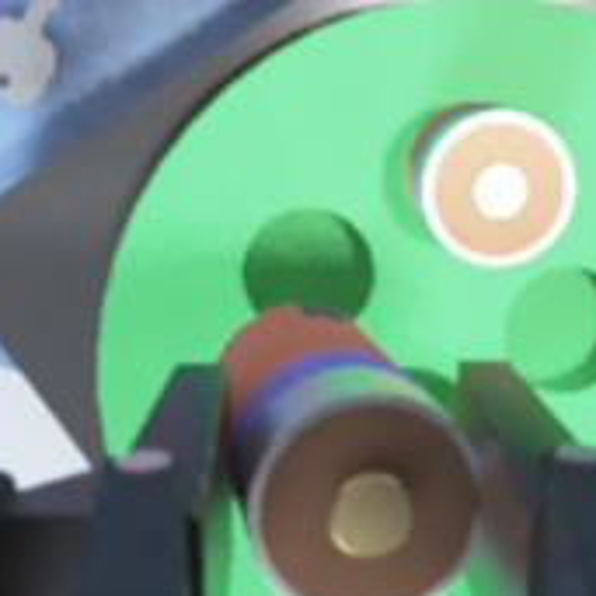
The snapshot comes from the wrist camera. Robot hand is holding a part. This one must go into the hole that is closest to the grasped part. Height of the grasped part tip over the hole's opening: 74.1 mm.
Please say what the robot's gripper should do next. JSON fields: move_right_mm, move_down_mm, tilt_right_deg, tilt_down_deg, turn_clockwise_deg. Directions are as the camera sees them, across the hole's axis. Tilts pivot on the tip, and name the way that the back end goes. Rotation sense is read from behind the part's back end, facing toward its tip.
{"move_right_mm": 2.7, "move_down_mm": -3.2, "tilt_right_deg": -8, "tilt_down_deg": 1, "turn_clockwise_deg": 0}
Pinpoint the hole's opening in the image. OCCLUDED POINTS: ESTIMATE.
(308, 274)
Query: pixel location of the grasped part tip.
(298, 394)
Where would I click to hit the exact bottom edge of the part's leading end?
(301, 480)
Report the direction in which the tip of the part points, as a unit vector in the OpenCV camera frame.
[-0.21, -0.27, 0.94]
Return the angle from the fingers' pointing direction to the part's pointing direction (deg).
8
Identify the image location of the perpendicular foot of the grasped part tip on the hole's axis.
(317, 372)
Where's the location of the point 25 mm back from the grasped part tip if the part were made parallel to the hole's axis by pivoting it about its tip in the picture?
(300, 450)
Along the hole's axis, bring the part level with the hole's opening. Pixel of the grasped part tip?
(295, 290)
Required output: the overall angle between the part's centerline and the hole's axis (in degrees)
8
